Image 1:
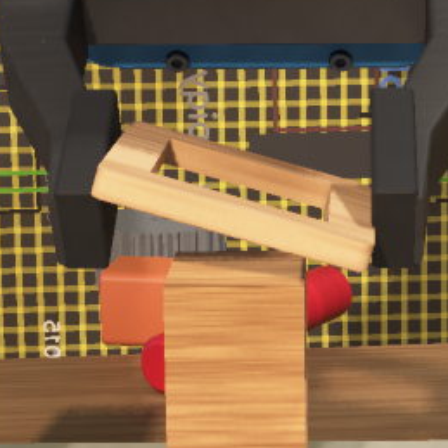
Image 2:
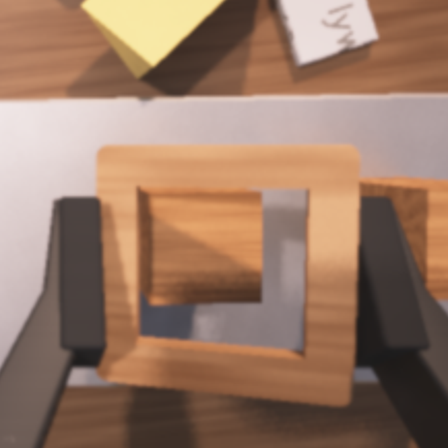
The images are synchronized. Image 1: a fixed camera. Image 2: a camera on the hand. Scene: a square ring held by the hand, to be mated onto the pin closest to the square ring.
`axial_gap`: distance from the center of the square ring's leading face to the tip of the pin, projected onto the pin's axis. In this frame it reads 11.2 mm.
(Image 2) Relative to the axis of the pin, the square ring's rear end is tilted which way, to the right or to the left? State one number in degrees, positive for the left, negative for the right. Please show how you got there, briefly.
Leading end at (219, 265)
10 mm back along its center line: (218, 275)
If it were straight, that would be at (234, 275)
The difference has a component of 15.6 px to the left
At about 5.55 px/mm, that's 15.6 / 5.55 = 2.8 mm
Its rear end leans asin(2.8 / 10) = 16° that way, so its leading end points to the right
So: 16
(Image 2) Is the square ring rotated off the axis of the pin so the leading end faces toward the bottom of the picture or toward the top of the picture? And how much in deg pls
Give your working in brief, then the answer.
Leading end at (219, 265)
10 mm back along its center line: (218, 275)
If it were straight, that would be at (234, 275)
The difference has a component of 0.4 px toward the bottom of the picture
At about 5.5 px/mm, that's 0.4 / 5.5 = 0.1 mm
Its rear end leans asin(0.1 / 10) = 1° that way, so its leading end points toward the top of the picture
So: up, 1°
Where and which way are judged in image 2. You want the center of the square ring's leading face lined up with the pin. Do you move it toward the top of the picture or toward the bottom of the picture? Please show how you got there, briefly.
Leading end at (219, 265), pin at (205, 248)
Gap along the axis ≈ 11.2 mm
Pushed straight on, it lands at (205, 255)
Its miss has a component of 7.1 px toward the bottom of the picture
Scale that way ≈ 4.65 px/mm
Offset = 7.1 / 4.65 = 1.5 mm
So: up
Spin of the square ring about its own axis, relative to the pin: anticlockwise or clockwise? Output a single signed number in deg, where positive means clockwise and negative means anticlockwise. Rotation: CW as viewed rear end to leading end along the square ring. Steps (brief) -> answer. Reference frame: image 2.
Across its leading end, its midline runs from (100, 259) to (351, 272)
Matched to the pin, that would run from (100, 260) to (351, 270)
So it's rolled about 1° clockwise
So: 1
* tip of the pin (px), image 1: (237, 268)
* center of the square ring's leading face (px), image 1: (238, 204)
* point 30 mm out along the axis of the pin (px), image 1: (234, 101)
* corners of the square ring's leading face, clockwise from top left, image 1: (127, 143), (365, 211), (366, 275), (88, 197)
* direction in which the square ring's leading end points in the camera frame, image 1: [-0.28, 0.95, 0.15]
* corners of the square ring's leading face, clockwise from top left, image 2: (101, 144), (355, 144), (348, 397), (100, 371)
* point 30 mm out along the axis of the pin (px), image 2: (251, 277)
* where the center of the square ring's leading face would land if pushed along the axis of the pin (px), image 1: (239, 266)
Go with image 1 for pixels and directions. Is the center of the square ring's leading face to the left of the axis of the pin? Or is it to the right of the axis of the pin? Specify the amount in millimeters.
right, 0.3 mm
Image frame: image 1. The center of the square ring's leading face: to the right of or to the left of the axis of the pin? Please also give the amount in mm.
right, 0.3 mm
